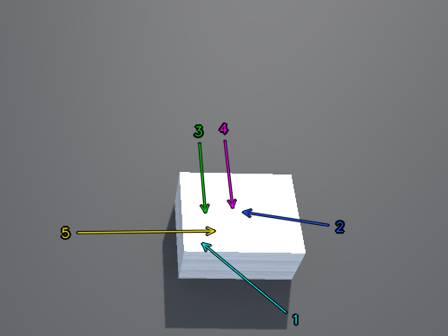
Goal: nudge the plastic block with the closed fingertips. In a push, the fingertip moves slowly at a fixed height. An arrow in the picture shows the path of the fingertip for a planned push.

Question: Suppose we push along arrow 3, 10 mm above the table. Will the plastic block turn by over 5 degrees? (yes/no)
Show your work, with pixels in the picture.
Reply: The push goes from (199, 143) to (205, 212).
In the picture, it goes mostly down.
The center of mass is at (235, 225).
The push's line passes left of the center of mass.
Pushing down, left of the center of mass, turns it counterclockwise.
Answer: yes
